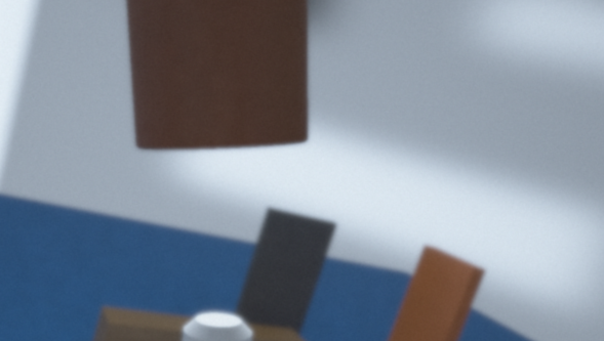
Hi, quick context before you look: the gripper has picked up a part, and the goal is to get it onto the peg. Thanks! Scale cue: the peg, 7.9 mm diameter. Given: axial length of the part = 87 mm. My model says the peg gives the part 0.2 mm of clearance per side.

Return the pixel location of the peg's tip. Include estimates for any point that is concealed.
(218, 319)

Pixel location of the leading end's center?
(221, 144)

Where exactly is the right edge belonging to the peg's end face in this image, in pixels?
(241, 321)

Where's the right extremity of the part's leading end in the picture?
(307, 141)

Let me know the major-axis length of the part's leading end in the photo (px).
173

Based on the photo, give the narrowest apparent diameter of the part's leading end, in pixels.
9

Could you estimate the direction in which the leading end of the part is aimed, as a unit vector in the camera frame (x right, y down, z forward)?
[0.04, 0.98, 0.19]

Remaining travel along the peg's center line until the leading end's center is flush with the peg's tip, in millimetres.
20 mm

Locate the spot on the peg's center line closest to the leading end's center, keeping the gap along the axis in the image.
(229, 144)

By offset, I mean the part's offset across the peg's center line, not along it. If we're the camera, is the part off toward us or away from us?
away from us

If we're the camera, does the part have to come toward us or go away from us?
toward us

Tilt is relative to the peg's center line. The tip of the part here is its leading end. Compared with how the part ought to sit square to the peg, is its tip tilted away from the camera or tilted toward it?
Away from the camera

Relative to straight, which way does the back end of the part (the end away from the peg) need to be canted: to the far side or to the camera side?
Far side

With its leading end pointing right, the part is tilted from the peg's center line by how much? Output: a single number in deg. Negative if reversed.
+6

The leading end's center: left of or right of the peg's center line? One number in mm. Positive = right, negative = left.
-1

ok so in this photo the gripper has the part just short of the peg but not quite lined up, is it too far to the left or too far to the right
too far to the left
